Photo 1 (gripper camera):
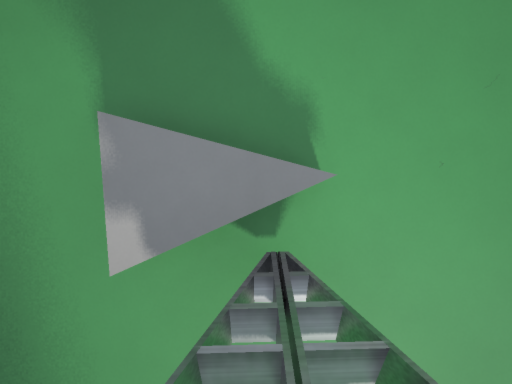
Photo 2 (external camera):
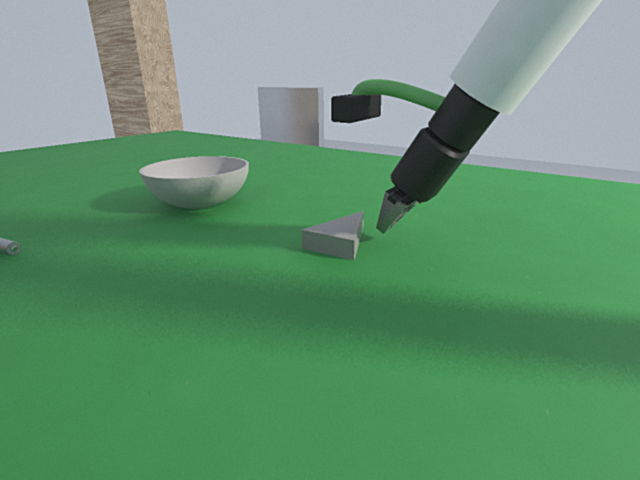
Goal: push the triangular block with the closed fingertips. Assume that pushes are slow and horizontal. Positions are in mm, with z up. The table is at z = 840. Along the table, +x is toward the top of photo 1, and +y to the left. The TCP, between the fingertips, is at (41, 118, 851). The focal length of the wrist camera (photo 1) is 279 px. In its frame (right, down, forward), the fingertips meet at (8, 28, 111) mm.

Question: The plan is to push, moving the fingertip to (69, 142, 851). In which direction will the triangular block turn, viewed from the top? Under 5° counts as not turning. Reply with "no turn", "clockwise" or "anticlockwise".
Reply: anticlockwise

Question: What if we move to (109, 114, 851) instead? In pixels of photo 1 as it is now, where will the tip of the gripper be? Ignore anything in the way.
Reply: (287, 91)
